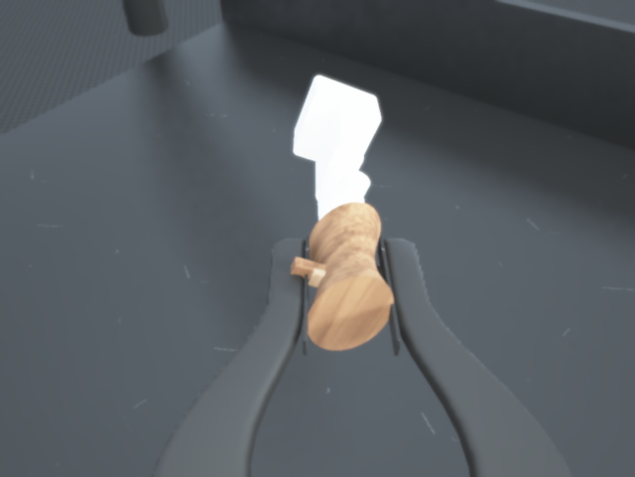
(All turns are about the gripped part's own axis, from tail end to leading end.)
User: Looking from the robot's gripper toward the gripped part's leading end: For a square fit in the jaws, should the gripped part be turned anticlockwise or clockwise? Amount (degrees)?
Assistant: Anticlockwise, 21°
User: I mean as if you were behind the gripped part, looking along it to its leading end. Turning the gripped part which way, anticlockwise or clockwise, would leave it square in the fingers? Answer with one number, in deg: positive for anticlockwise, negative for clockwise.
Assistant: +21
